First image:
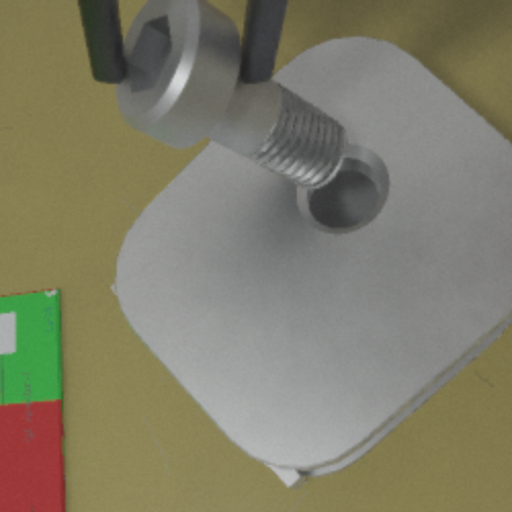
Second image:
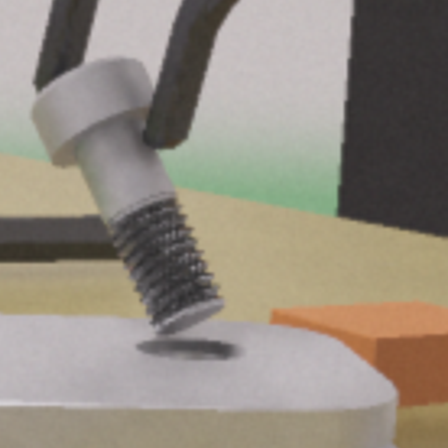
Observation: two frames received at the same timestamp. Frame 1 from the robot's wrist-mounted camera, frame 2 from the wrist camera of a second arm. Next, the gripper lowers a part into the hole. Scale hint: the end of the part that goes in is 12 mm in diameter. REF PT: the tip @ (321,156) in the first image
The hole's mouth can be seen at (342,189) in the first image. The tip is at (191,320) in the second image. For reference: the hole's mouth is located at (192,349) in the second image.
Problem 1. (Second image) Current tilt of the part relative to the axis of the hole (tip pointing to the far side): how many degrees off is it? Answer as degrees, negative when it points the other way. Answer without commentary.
-20
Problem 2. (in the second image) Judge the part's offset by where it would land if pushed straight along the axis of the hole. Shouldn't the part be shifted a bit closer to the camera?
Yes
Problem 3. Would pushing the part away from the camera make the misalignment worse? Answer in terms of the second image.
Yes
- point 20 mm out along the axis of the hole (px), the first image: (337,127)
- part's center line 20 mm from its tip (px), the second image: (136,199)
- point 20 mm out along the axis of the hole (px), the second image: (199,209)
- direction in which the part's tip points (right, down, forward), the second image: [0.41, 0.91, -0.11]
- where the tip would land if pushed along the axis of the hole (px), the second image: (190,341)
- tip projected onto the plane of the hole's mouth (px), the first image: (322,165)
